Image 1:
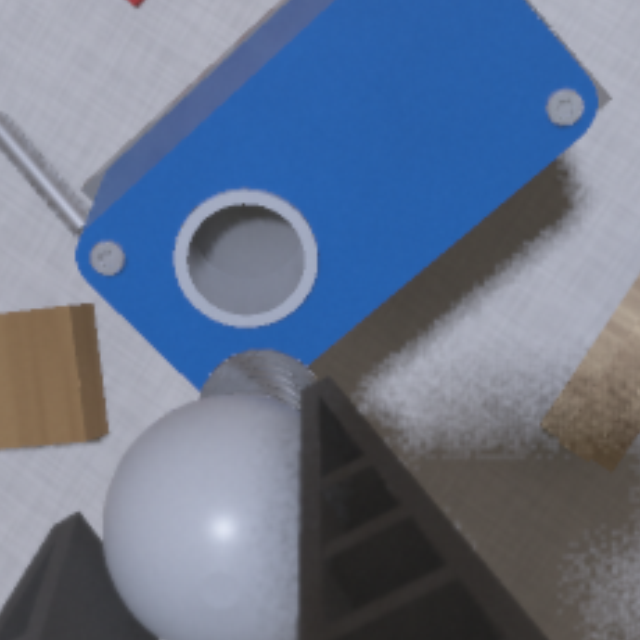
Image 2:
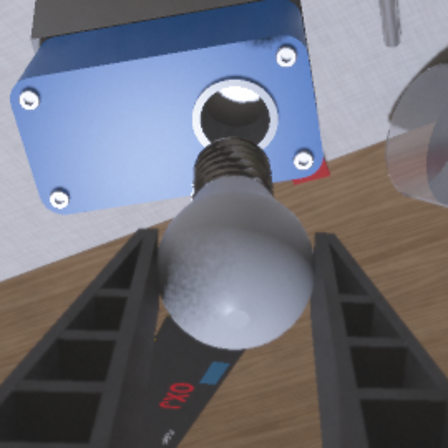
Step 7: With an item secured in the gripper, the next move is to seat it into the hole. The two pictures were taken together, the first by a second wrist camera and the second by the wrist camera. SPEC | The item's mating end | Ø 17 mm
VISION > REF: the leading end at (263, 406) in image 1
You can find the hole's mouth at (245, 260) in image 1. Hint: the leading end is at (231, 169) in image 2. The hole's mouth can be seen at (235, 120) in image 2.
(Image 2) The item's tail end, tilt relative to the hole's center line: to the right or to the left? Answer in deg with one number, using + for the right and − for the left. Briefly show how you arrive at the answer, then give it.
Leading end at (231, 169)
30 mm back along its center line: (234, 251)
If it were straight, that would be at (228, 239)
The difference has a component of 6.8 px to the right
At about 5.39 px/mm, that's 6.8 / 5.39 = 1.3 mm
Its tail end leans asin(1.3 / 30) = 2° that way, so its leading end points to the left
So: +2

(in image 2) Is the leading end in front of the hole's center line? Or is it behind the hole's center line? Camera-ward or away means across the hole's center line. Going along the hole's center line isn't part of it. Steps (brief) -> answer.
Image 2: leading end at (231, 169), hole at (235, 120)
Image 1: leading end at (263, 406), hole at (245, 260)
Let g be the gap along the axis, d the offset away from image 2's camera, and s the offset to the right in image 2
s ≈ -0.2 mm
In image 2 it looks 10.6 mm out along the axis: 0.39 g + 0.92 d = 10.6
In image 1 it looks 18.8 mm out along the axis: 0.33 g - 0.78 d + 0.53 s = 18.8
Solving: g = 42.2 mm, d = -6.4 mm
So: in front

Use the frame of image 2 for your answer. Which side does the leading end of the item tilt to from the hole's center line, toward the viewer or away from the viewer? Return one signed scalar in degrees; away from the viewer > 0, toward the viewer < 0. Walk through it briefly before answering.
Leading end at (231, 169)
30 mm back along its center line: (234, 251)
If it were straight, that would be at (228, 239)
The difference has a component of 11.3 px away from the viewer
At about 4.65 px/mm, that's 11.3 / 4.65 = 2.4 mm
Its tail end leans asin(2.4 / 30) = 5° that way, so its leading end points toward the viewer
So: -5

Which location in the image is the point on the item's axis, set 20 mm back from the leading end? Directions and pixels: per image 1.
(248, 469)

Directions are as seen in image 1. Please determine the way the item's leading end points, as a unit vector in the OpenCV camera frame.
[0.10, -0.34, 0.93]

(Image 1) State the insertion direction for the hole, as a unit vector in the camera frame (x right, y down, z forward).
[0.02, -0.39, 0.92]

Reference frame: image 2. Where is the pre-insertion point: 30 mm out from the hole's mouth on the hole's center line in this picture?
(232, 170)

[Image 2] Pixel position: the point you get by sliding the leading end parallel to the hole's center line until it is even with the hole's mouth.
(235, 97)

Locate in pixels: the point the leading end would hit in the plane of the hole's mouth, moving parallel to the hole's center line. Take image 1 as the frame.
(267, 292)

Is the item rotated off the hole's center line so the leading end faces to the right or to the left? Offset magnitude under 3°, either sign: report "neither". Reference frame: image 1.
right

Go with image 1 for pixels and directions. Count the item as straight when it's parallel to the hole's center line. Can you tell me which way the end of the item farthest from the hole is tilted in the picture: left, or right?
Left
